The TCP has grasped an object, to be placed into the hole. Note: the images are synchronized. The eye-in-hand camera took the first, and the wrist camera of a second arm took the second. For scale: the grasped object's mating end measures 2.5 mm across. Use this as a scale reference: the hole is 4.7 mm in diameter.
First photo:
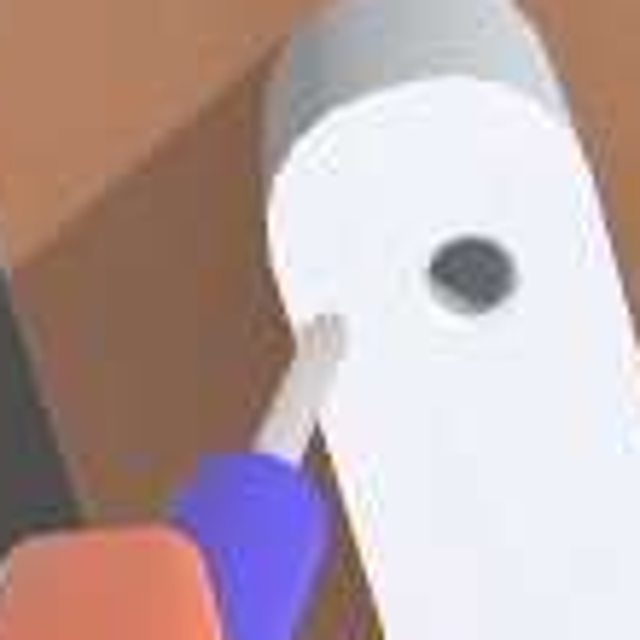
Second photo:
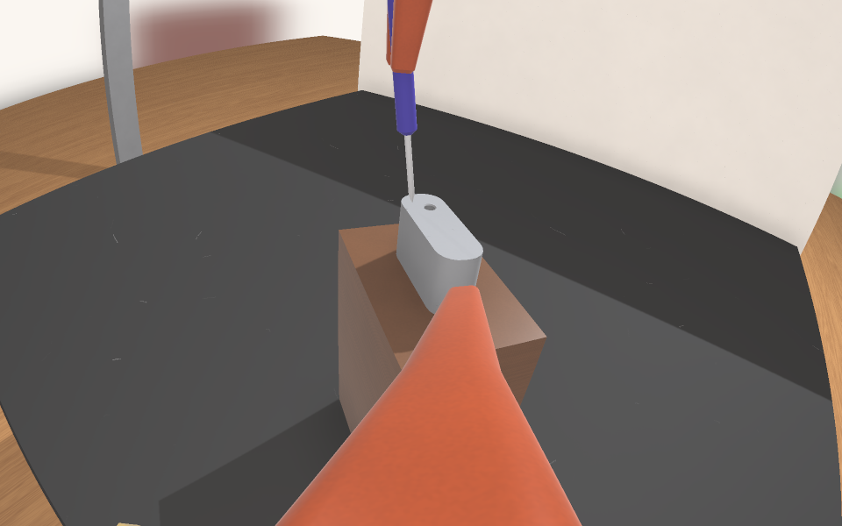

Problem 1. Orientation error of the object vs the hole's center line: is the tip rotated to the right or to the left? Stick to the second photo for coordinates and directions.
right
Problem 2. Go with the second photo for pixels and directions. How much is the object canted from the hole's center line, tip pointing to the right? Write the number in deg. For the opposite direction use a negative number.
9
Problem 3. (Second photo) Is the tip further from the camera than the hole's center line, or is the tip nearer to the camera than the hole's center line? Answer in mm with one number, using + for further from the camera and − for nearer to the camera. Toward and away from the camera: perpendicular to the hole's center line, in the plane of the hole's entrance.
-2.2
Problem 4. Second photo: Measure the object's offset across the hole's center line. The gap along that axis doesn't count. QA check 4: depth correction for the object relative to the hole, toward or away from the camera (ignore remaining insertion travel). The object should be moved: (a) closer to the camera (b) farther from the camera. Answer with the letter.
b
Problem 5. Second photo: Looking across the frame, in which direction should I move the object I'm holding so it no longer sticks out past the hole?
To the right.
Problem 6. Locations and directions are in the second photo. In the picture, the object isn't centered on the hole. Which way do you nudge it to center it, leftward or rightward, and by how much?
Rightward, 7.4 mm
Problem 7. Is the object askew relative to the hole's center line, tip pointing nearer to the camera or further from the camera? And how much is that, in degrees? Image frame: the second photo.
1° further
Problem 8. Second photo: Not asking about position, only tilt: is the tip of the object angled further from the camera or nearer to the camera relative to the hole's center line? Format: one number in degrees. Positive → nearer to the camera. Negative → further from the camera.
-1
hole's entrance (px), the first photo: [469, 281]
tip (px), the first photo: [337, 313]
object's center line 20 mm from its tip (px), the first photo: [284, 436]
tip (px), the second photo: [412, 202]
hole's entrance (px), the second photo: [429, 207]
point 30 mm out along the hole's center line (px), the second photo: [438, 139]
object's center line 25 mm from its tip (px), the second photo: [408, 145]
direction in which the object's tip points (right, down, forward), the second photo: [0.05, 0.82, 0.57]
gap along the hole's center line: 2.4 mm
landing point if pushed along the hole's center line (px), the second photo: [411, 207]
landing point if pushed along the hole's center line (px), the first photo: [336, 299]
